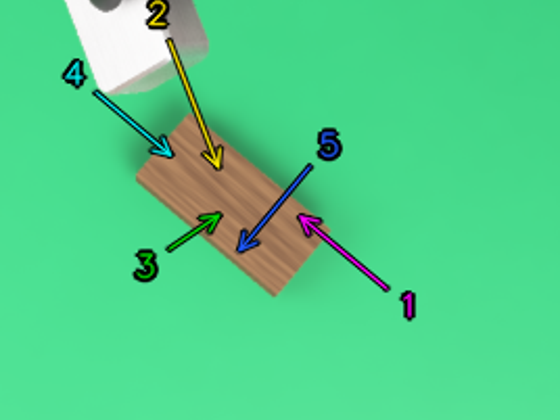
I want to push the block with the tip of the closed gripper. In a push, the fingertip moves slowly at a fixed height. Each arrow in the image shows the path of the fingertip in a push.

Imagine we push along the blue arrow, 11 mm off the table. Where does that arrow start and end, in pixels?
From (309, 166) to (240, 250)

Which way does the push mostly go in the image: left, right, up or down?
down

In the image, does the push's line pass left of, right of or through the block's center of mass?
Right of it

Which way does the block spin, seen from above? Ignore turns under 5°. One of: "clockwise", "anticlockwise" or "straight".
clockwise
